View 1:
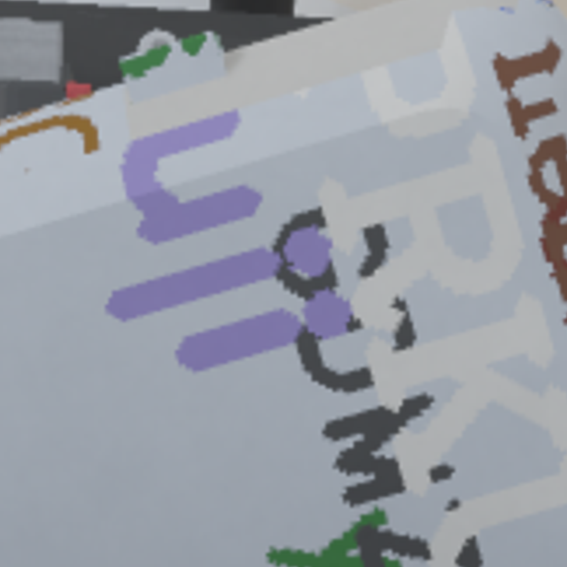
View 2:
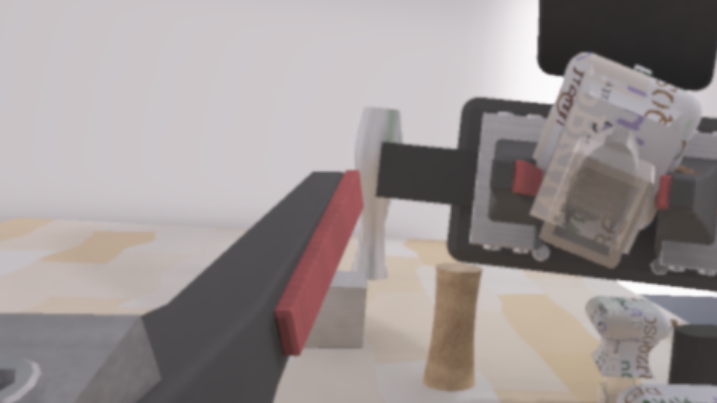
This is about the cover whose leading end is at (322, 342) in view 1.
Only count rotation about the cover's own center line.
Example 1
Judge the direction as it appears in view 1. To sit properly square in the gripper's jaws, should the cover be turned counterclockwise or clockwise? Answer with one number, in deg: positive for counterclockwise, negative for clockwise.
-18
